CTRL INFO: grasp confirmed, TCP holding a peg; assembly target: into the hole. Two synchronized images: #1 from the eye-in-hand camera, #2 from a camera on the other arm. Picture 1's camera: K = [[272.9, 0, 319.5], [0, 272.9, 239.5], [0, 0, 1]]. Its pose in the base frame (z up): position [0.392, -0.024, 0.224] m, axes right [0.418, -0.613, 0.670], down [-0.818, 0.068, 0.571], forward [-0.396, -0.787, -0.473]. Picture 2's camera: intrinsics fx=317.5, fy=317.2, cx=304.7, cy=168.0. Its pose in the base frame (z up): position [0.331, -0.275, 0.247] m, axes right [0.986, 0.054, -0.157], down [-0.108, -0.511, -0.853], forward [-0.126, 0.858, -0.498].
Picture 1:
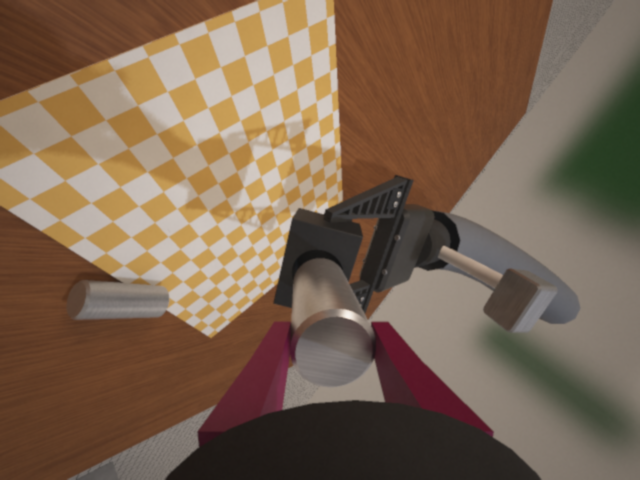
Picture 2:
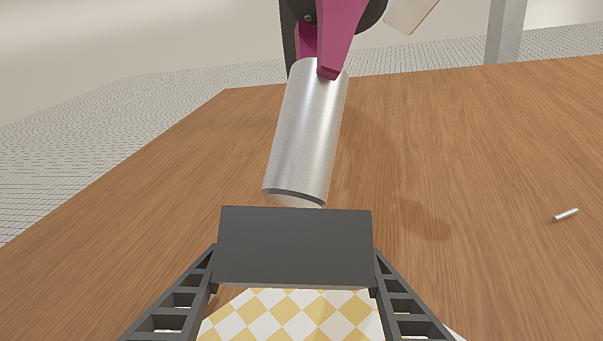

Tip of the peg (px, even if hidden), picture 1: (319, 282)
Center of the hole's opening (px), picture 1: (317, 273)
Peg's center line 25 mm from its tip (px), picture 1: (322, 299)
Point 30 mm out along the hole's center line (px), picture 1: (313, 298)
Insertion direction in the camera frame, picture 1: [0.07, -0.33, 0.94]
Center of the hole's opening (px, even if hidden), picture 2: (295, 219)
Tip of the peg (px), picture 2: (292, 202)
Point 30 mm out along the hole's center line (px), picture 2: (297, 161)
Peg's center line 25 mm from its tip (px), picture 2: (303, 153)
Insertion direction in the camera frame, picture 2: [-0.03, 0.92, -0.39]
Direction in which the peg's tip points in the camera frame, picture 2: [-0.19, 0.94, -0.29]
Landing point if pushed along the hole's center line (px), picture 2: (292, 218)
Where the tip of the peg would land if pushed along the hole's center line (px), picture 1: (320, 276)
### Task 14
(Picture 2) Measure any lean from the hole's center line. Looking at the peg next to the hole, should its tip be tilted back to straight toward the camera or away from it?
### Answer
Its tip should be tilted back toward the camera.
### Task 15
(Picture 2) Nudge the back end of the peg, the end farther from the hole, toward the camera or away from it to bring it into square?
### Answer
Away from it
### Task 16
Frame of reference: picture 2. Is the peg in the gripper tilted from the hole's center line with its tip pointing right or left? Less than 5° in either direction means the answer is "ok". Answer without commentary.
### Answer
Left
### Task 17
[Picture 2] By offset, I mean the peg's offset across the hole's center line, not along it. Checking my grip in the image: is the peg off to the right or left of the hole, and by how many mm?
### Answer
Left, 1 mm
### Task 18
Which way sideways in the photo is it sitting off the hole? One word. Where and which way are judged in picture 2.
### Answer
left
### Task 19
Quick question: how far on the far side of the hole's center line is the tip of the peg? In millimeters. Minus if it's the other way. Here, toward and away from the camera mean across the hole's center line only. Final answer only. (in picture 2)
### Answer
-2
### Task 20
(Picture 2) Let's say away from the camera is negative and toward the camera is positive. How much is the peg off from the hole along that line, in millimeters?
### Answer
+2 mm
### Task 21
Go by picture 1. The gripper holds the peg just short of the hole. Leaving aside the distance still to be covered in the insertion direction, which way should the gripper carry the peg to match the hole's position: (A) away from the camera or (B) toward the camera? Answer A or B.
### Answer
B
